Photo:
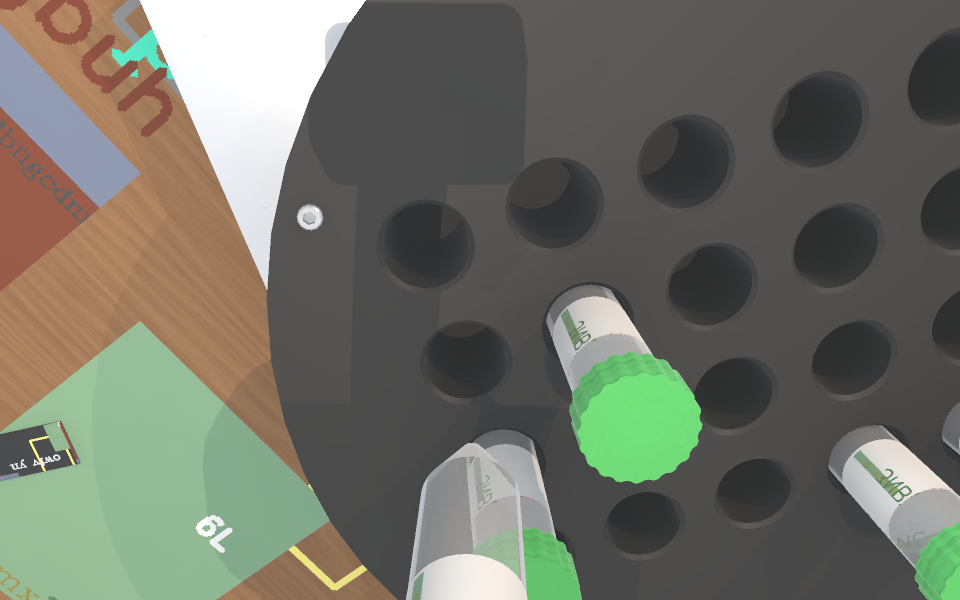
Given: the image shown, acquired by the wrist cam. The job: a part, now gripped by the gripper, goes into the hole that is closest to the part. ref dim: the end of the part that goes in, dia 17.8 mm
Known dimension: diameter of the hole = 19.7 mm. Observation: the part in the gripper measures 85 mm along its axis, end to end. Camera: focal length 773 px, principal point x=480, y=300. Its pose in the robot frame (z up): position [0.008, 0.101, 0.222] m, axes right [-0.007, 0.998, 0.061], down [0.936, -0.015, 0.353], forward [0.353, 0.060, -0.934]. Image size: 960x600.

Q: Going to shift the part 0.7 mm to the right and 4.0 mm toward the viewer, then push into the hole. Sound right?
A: Not yet. Tilt the part's rear end 4.0 deg to the right, pivoting on its tip. Then make that move, and slide it straight in.
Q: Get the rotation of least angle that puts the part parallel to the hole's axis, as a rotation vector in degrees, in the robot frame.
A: [-4, 1, 0]
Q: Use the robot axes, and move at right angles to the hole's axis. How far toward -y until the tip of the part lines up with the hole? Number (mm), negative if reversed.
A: -0.3
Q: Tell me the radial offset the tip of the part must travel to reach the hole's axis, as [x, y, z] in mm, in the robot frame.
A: [-4.1, 0.3, 0.0]
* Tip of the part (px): x=472, y=452
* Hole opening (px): x=466, y=363
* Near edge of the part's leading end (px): x=471, y=442
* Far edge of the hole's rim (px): x=470, y=400
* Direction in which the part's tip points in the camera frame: [0.01, -0.34, 0.94]
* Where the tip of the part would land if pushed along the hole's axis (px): x=465, y=379
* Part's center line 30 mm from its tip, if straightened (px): x=481, y=552
